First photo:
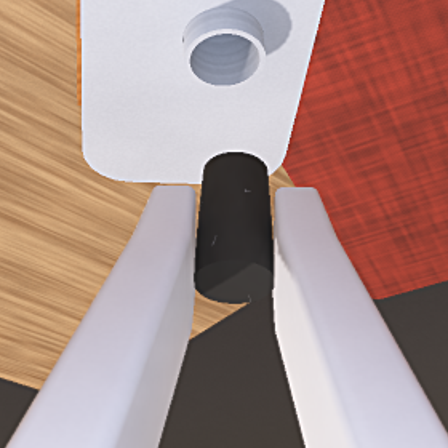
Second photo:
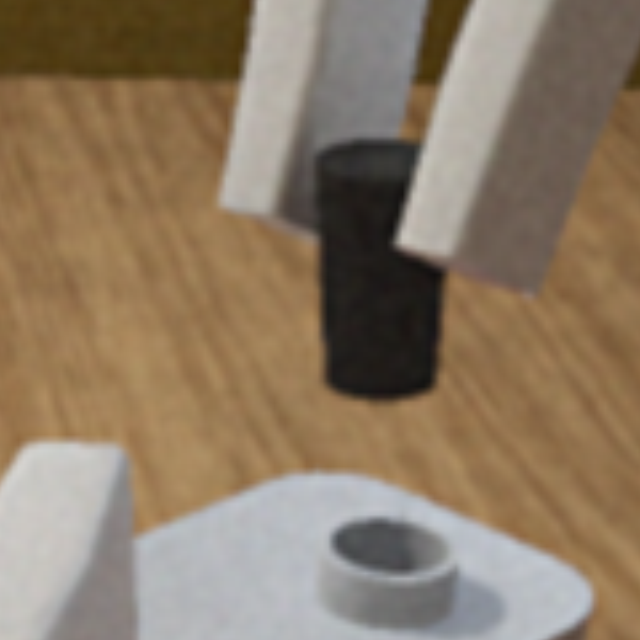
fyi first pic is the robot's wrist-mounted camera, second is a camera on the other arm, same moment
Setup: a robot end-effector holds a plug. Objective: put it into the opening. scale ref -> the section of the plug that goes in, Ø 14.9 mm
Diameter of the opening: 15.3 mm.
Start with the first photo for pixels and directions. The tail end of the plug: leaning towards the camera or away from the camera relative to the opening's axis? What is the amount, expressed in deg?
1.3° away
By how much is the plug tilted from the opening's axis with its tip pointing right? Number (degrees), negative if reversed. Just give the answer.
4.4
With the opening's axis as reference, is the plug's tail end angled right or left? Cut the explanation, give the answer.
left
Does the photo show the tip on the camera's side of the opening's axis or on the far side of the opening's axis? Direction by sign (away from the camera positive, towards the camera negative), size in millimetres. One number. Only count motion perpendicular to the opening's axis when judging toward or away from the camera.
7.8
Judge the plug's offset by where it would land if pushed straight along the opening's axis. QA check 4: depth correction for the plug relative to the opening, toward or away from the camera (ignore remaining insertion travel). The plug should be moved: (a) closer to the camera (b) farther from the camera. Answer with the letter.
a
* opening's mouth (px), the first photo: (224, 60)
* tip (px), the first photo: (235, 172)
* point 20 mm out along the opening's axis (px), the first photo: (230, 128)
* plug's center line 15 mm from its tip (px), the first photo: (234, 231)
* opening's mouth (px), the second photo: (390, 546)
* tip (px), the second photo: (380, 379)
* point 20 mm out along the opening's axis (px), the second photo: (406, 400)
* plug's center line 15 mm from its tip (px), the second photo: (382, 258)
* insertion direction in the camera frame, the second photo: [-0.10, 0.89, 0.45]
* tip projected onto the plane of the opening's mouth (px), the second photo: (361, 569)
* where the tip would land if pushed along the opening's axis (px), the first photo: (228, 86)
